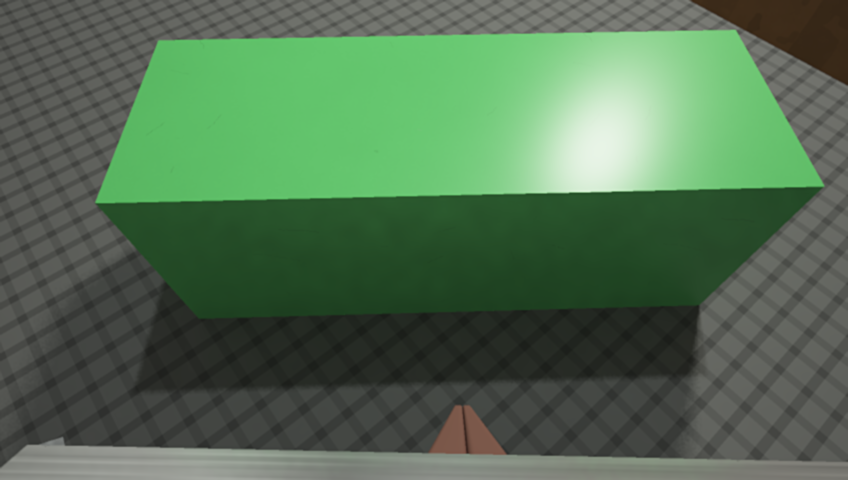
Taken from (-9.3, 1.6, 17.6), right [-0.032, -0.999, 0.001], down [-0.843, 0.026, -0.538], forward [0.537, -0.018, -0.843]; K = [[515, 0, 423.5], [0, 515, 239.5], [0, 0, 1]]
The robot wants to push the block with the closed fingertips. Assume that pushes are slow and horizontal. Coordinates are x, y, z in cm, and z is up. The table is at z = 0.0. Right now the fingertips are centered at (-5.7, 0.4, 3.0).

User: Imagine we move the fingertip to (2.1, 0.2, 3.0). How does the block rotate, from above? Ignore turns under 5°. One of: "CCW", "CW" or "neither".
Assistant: neither

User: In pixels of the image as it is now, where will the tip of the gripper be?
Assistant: (452, 190)
